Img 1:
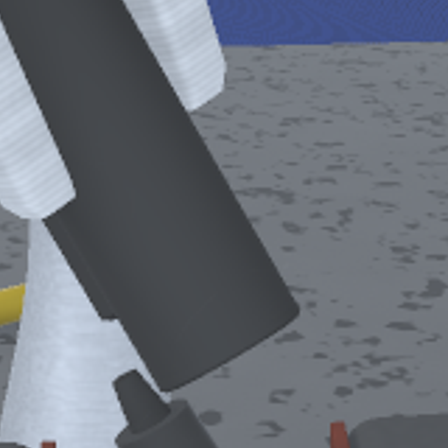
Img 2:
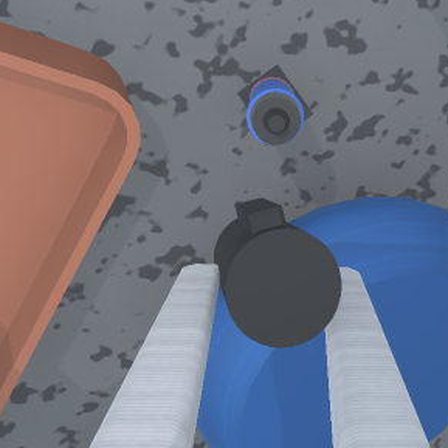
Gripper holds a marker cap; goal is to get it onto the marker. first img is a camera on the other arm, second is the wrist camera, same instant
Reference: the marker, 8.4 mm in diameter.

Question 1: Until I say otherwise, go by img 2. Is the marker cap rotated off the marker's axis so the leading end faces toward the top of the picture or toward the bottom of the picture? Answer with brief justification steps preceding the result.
Leading end at (257,255)
30 mm back along its center line: (279,282)
If it were straight, that would be at (255,319)
The difference has a component of 35.2 px toward the top of the picture
At about 8.61 px/mm, that's 35.2 / 8.61 = 4.1 mm
Its tail end leans asin(4.1 / 30) = 8° that way, so its leading end points toward the bottom of the picture
Final answer: Down
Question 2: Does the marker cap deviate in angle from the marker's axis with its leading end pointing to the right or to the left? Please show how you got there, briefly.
Leading end at (257,255)
30 mm back along its center line: (279,282)
If it were straight, that would be at (255,319)
The difference has a component of 24.2 px to the right
At about 8.78 px/mm, that's 24.2 / 8.78 = 2.8 mm
Its tail end leans asin(2.8 / 30) = 5° that way, so its leading end points to the left
Final answer: Left
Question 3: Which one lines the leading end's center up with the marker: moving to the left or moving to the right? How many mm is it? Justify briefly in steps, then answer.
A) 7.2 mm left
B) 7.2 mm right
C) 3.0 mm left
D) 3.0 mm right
Leading end at (257,255), marker at (276,123)
Gap along the axis ≈ 1.2 mm
Pushed straight on, it lands at (257,253)
Its miss has a component of 20.2 px to the left
Scale that way ≈ 6.68 px/mm
Offset = 20.2 / 6.68 = 3.0 mm
Final answer: D
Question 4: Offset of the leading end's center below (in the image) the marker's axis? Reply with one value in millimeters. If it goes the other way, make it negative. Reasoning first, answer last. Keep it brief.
Leading end at (257,255), marker at (276,123)
Gap along the axis ≈ 1.2 mm
Pushed straight on, it lands at (257,253)
Its miss has a component of 129.7 px toward the bottom of the picture
Scale that way ≈ 6.58 px/mm
Offset = 129.7 / 6.58 = 19.7 mm
Final answer: 19.7
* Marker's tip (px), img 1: (124,376)
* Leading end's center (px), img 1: (232,353)
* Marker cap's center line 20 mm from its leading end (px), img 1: (102,131)
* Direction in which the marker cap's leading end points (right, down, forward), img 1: [0.50, 0.85, 0.14]
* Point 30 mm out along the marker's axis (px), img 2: (281,147)
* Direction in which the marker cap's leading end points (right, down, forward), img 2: [-0.23, 0.10, 0.97]
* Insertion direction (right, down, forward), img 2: [-0.14, -0.04, 0.99]
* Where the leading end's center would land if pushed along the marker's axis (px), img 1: (239,365)
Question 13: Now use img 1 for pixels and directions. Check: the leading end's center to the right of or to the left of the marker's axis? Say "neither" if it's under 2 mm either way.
Right
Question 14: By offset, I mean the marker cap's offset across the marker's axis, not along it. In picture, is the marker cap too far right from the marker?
Yes
